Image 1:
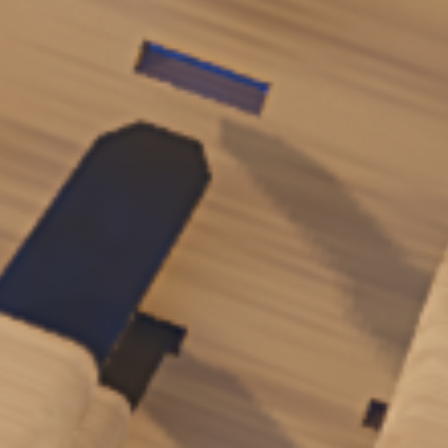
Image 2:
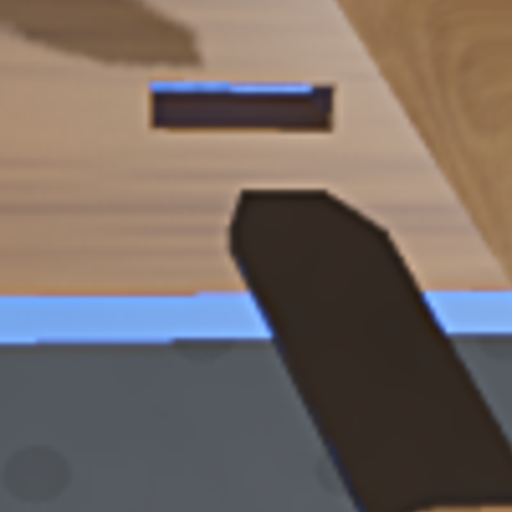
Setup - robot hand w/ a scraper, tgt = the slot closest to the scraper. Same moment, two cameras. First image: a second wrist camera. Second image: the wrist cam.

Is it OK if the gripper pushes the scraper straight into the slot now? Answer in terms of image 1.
Yes. It's lined up and straight, so slide it straight in.
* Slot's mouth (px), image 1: (200, 79)
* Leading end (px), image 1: (171, 133)
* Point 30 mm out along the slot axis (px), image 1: (134, 182)
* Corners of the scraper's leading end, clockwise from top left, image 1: (141, 119), (202, 141), (200, 147), (140, 125)
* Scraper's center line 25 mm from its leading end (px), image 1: (110, 227)
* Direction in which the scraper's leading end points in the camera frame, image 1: [0.34, -0.56, 0.75]
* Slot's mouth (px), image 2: (243, 107)
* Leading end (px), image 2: (283, 193)
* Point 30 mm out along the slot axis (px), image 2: (332, 274)
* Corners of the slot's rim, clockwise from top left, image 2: (152, 82), (333, 86), (331, 131), (151, 128)
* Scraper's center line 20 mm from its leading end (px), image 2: (346, 311)
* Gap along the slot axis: 16.2 mm
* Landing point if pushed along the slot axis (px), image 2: (237, 107)
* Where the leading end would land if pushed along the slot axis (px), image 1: (205, 80)
